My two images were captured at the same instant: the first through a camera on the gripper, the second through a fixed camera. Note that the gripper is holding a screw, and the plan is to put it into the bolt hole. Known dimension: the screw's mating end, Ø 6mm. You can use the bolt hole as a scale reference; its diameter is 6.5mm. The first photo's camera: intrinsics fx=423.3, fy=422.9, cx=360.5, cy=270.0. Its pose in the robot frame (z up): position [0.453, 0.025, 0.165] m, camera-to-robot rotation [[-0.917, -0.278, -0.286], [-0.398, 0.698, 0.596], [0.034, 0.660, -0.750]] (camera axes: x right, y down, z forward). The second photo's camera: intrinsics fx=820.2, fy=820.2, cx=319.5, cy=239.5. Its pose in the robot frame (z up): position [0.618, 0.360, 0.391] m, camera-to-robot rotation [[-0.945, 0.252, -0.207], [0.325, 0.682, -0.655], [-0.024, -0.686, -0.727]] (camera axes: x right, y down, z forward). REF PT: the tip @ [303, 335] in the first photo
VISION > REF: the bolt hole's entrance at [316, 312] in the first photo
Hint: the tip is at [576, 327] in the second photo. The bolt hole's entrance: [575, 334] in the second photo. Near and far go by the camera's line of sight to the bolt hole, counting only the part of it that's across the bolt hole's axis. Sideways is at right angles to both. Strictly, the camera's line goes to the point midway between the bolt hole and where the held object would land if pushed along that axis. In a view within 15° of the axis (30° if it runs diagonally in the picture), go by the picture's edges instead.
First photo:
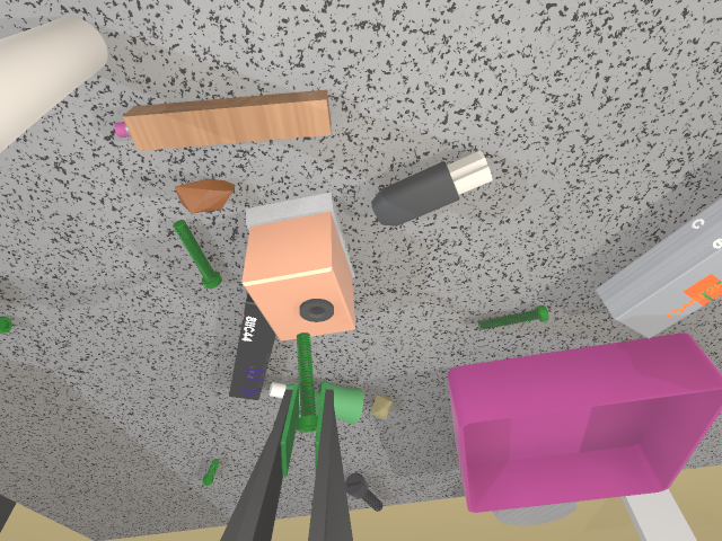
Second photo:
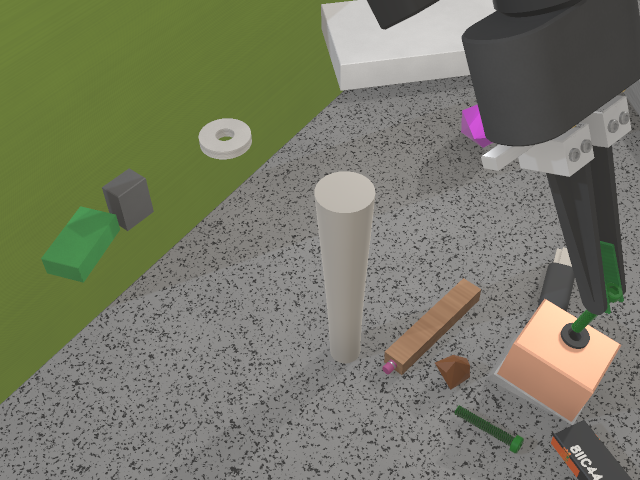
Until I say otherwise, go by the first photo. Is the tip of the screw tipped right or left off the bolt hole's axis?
left
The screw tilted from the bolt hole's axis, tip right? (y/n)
no
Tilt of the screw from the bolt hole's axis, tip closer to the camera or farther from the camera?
closer
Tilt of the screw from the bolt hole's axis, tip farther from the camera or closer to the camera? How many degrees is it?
closer, 7°
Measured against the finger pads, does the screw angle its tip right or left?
left
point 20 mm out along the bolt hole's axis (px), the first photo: [316, 353]
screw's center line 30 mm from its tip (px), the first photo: [307, 408]
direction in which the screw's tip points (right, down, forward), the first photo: [-0.13, -0.83, 0.54]
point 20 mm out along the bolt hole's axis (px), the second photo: [589, 314]
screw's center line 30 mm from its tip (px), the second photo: [606, 298]
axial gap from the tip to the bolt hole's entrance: 11.4 mm
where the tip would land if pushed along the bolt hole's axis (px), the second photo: [569, 339]
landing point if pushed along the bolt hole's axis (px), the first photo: [304, 312]
